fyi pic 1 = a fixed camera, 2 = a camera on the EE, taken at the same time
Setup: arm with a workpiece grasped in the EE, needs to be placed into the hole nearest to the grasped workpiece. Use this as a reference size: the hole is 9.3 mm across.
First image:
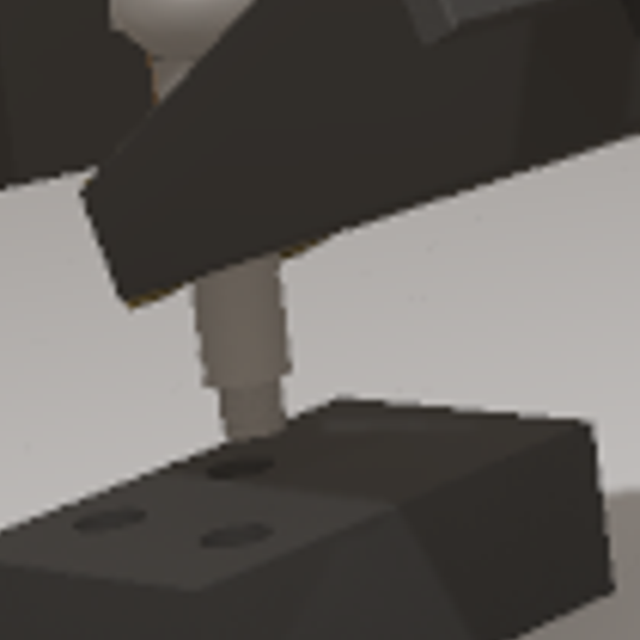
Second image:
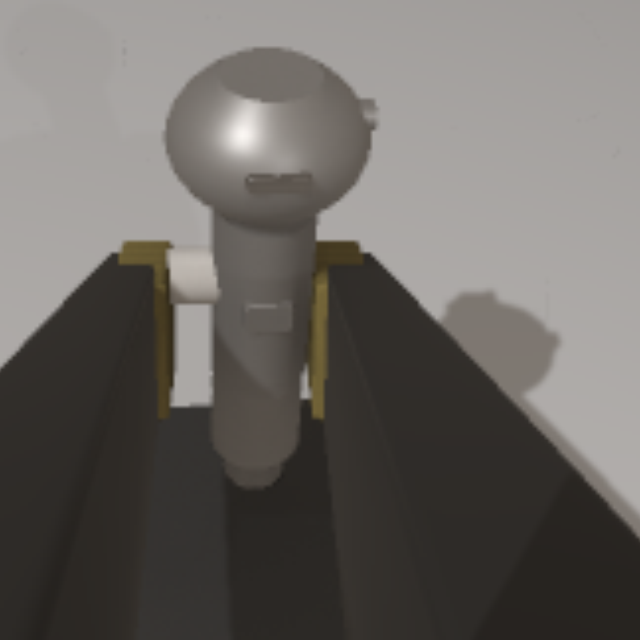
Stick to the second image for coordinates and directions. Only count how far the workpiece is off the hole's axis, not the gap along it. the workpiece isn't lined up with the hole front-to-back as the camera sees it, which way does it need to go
back, away from the camera
